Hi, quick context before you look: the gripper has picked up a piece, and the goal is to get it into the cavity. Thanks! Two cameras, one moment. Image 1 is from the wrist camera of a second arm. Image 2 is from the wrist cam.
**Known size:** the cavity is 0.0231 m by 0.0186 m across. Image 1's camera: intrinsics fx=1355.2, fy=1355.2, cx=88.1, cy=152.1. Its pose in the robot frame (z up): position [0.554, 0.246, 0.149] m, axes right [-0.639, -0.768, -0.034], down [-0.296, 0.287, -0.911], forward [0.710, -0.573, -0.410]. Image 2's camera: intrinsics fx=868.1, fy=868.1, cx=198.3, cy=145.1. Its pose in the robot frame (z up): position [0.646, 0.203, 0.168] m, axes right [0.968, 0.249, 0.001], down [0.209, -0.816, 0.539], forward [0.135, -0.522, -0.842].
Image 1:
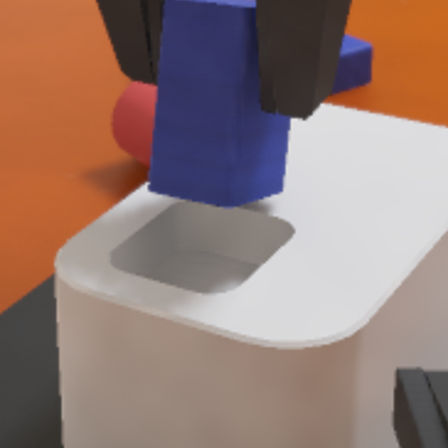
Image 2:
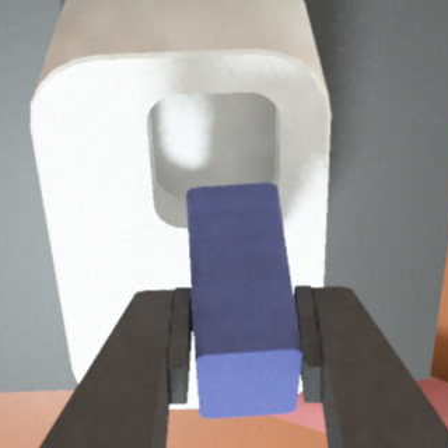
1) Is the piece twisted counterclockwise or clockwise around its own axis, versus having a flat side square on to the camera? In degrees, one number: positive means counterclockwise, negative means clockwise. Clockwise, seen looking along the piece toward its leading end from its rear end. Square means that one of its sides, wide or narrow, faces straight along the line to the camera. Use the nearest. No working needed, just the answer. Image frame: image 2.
-2.9
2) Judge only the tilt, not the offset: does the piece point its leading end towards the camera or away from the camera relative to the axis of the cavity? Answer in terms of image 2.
Towards
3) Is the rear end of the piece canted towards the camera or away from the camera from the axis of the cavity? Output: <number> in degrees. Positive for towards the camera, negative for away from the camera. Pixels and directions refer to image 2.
-15.4
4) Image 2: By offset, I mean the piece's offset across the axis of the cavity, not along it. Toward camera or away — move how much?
8 mm toward the camera.
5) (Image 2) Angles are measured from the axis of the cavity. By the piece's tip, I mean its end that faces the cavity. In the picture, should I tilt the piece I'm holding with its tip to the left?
No
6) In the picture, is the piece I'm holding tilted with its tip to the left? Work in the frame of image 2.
Yes
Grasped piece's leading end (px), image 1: (216,191)
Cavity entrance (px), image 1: (203,243)
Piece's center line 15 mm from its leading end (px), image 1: (227,80)
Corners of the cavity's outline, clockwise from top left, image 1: (95,263), (184,194), (306,224), (224,300)
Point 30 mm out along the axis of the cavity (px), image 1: (203,24)
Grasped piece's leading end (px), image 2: (232,222)
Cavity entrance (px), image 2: (214,163)
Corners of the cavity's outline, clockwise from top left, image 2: (143,96), (280,90), (279,225), (155,229)
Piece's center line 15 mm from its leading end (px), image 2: (241,312)
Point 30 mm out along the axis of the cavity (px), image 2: (219,310)
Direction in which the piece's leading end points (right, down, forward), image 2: [-0.05, -0.74, 0.67]
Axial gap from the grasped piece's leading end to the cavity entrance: 4 mm
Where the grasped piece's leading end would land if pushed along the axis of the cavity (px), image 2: (231,206)
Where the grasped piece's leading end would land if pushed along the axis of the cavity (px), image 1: (216,216)
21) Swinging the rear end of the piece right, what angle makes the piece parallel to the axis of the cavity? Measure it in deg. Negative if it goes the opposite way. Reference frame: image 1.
-5.3
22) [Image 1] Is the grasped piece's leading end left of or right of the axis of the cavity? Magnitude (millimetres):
2 mm right
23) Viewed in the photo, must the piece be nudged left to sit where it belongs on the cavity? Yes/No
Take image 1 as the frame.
Yes
